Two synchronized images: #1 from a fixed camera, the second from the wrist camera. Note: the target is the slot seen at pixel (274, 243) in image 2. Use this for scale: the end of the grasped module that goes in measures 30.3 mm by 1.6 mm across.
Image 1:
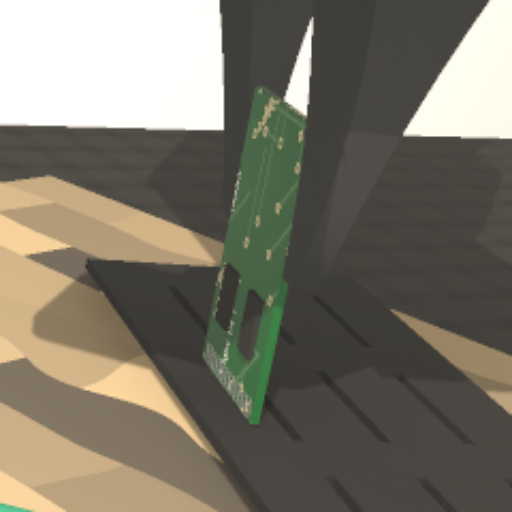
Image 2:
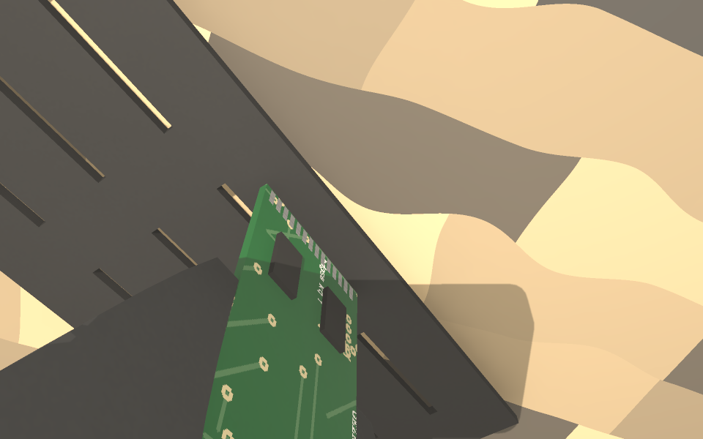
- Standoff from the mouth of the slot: 0.4 mm
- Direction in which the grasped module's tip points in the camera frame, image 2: [0.01, -0.55, 0.84]
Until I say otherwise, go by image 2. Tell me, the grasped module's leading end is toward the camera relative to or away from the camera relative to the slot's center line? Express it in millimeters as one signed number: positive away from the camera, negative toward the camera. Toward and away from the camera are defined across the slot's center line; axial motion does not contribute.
-1.9
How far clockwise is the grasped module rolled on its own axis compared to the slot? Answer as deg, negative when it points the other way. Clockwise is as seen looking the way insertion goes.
3
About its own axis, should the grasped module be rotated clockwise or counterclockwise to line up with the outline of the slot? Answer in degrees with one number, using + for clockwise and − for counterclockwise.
-3
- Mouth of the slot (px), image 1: (266, 402)
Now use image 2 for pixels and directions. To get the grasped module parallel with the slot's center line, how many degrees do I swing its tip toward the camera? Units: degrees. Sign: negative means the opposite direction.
-1
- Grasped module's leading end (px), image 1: (228, 390)
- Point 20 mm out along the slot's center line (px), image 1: (288, 298)
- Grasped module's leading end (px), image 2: (311, 243)
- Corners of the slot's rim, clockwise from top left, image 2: (216, 189), (225, 183), (326, 292), (318, 297)
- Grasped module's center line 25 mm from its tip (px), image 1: (255, 259)
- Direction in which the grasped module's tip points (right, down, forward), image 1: [-0.17, 0.92, 0.35]
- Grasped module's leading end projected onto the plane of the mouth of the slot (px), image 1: (228, 392)
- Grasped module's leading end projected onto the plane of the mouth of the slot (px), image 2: (311, 242)
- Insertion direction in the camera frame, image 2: [0.02, -0.53, 0.85]
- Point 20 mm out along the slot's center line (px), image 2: (258, 313)
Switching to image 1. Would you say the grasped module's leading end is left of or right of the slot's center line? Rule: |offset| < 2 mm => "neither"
Left
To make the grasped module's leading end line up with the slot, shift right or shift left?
Right
